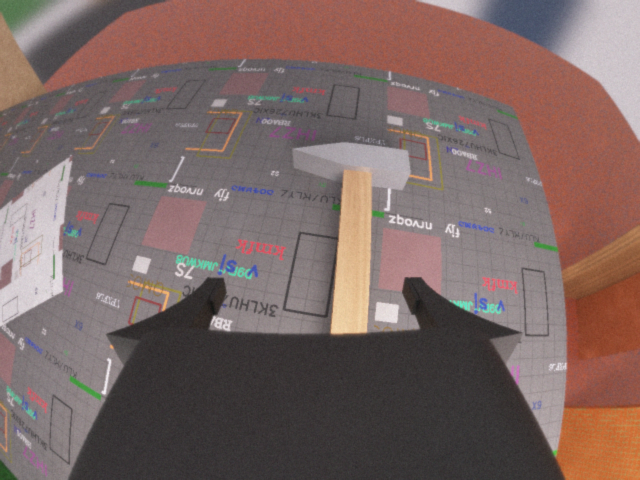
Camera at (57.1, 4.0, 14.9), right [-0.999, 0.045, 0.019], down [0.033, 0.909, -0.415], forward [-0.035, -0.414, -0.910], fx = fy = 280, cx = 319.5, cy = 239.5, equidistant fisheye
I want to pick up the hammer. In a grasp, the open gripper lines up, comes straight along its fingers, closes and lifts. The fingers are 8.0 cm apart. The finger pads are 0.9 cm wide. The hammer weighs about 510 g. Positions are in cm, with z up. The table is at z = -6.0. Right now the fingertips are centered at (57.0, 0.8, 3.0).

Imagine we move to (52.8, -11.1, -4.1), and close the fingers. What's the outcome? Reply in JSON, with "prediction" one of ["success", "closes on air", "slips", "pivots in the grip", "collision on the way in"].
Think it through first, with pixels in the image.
Open fingertips: (311, 170) and (401, 172)
Their height above the table: 1.9 cm
Way in: a finger hits the hammer at (410, 172).
Answer: {"prediction": "collision on the way in"}

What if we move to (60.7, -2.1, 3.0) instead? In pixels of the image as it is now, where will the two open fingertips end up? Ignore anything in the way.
(165, 231) and (318, 230)

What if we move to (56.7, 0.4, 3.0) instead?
(231, 277) and (406, 277)

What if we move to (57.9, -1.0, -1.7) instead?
(234, 278) and (361, 279)

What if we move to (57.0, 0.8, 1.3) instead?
(235, 293) and (393, 293)
